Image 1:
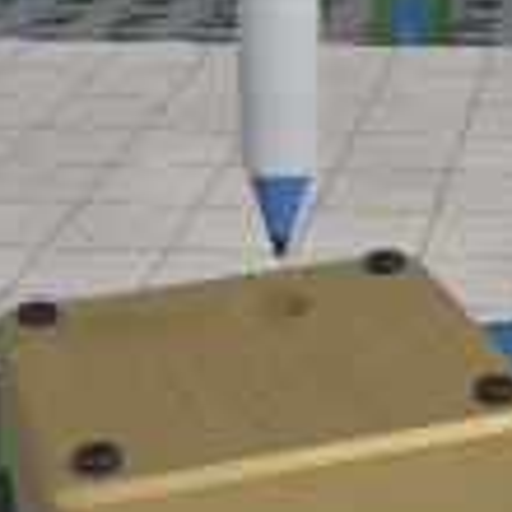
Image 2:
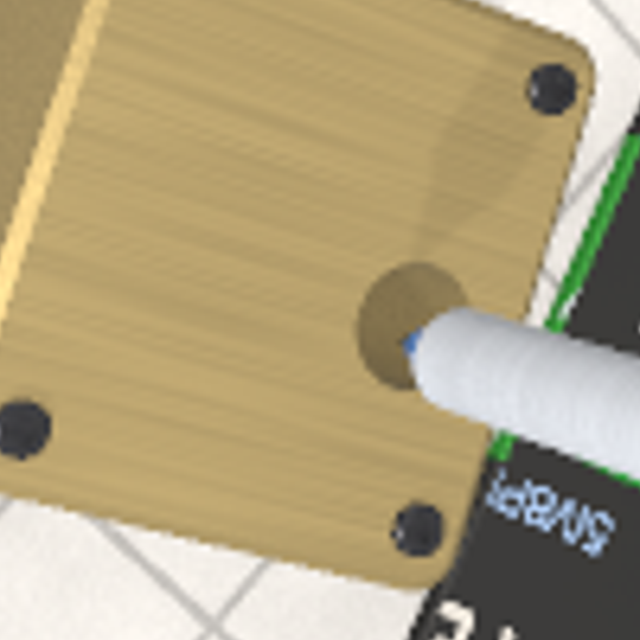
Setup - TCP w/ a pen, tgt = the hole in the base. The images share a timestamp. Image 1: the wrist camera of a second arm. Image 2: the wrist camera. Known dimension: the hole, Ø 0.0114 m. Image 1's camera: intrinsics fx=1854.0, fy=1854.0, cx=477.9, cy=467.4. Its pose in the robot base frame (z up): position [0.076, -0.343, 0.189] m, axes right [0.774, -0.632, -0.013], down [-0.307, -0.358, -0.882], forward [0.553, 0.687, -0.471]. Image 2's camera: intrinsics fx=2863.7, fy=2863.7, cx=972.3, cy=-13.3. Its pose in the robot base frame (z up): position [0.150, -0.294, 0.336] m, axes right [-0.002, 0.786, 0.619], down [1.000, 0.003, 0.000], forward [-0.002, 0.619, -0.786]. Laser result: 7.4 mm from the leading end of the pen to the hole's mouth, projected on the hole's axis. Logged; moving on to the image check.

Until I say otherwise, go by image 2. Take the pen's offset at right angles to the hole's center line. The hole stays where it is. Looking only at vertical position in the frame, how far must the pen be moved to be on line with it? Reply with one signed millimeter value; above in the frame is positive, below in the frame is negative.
+1 mm
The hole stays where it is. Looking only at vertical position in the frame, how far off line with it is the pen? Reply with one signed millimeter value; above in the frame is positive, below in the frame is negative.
-1 mm
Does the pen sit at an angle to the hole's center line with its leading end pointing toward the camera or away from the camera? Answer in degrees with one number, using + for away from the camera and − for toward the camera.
2
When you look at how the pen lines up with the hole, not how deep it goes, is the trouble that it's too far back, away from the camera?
No
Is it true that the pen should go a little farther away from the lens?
Yes
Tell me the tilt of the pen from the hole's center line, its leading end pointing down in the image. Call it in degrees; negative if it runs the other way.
-3
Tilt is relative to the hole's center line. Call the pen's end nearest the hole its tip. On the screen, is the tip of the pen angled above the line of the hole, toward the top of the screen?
Yes
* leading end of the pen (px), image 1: (279, 257)
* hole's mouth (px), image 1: (259, 306)
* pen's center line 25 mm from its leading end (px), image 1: (278, 33)
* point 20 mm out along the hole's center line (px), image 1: (246, 137)
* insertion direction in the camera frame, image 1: [0.01, 0.88, 0.47]
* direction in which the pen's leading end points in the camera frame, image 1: [-0.04, 0.88, 0.48]
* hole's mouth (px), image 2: (414, 326)
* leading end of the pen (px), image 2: (405, 341)
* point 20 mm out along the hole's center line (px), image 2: (526, 348)
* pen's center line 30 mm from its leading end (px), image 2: (569, 395)
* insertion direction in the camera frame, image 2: [-0.62, 0.00, 0.79]
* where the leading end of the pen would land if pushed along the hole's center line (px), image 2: (366, 333)
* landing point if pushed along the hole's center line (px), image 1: (284, 318)
